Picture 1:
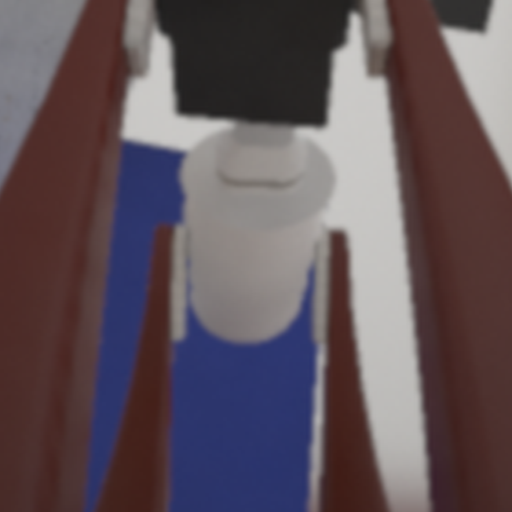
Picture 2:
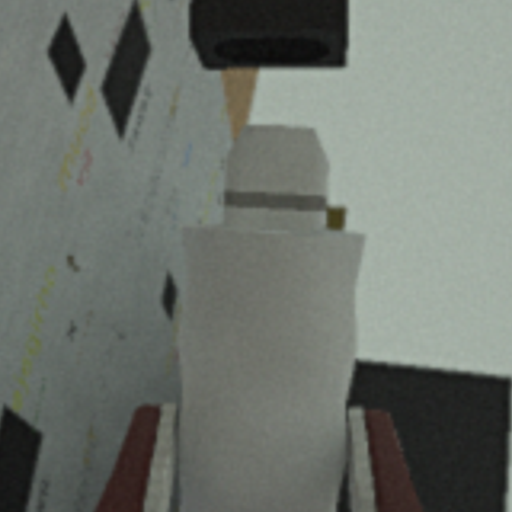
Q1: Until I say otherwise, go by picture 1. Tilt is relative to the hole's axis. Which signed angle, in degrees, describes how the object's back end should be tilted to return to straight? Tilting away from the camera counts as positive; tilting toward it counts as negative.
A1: -13°

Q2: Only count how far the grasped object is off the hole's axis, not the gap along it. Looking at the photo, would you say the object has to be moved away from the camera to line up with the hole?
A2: No

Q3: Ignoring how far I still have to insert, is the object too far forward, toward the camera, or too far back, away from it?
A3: It's too far back.

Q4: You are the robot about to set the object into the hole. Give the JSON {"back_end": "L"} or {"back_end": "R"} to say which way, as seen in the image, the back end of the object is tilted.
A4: {"back_end": "L"}

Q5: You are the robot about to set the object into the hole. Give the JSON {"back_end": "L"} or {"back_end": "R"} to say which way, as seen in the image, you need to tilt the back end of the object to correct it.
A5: {"back_end": "R"}

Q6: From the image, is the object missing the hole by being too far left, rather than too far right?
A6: No

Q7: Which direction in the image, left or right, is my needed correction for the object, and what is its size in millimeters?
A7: Left, 1 mm
